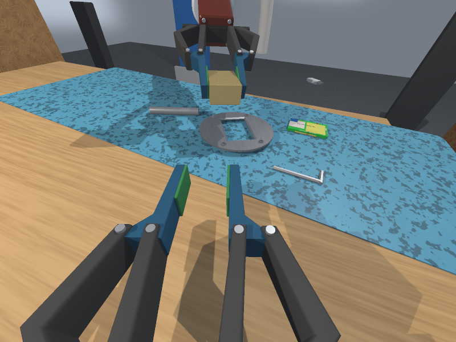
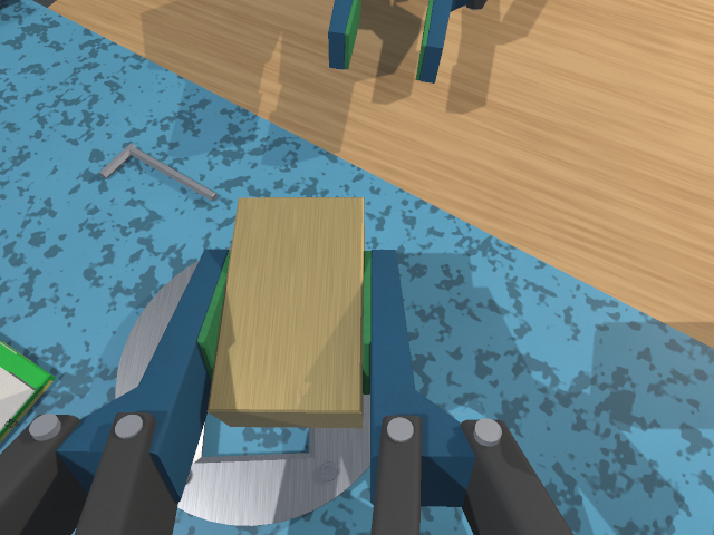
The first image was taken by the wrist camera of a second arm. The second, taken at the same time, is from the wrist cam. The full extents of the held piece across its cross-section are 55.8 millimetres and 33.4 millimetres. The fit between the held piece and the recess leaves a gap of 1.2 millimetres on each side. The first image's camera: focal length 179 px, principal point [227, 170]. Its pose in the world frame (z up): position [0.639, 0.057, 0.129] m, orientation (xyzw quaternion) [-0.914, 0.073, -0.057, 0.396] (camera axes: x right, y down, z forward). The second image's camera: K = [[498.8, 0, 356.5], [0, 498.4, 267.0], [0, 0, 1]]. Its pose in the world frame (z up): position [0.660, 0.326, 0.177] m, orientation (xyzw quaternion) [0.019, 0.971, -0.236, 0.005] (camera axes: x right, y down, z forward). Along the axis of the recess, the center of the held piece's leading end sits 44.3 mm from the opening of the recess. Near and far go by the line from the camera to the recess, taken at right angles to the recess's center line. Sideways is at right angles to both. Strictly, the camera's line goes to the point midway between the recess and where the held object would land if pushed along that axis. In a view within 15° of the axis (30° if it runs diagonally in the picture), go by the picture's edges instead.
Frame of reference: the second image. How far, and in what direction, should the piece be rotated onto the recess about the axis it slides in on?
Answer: 2.9 degrees counterclockwise

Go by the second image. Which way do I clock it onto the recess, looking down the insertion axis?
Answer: Counterclockwise

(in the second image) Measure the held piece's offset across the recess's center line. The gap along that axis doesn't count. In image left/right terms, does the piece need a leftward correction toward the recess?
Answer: Yes

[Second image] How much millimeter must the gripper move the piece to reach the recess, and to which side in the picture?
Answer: 18.2 mm to the left

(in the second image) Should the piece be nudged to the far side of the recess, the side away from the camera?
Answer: Yes

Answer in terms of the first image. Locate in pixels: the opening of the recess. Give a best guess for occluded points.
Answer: [236, 127]

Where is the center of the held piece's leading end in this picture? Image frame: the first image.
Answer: [222, 95]

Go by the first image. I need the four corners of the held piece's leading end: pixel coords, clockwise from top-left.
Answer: [208, 88], [232, 88], [239, 104], [210, 104]

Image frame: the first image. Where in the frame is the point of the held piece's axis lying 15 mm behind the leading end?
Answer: [223, 82]

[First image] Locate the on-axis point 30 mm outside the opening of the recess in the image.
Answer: [238, 106]

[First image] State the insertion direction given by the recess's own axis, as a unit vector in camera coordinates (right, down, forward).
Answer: [-0.05, 0.73, 0.68]

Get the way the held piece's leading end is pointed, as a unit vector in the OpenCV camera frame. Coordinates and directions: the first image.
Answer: [-0.05, 0.74, 0.67]

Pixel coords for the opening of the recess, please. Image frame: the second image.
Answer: [259, 368]

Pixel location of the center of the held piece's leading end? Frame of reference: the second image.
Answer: [303, 323]

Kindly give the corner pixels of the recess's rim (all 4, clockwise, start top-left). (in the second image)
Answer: [216, 295], [309, 291], [308, 452], [199, 456]

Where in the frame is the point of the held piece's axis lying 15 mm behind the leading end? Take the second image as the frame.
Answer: [296, 302]

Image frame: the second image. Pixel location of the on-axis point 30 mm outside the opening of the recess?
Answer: [239, 340]

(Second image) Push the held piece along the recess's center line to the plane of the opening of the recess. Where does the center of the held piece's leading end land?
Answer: [317, 368]

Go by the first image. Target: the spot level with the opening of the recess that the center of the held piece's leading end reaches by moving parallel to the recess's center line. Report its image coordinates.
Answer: [221, 128]
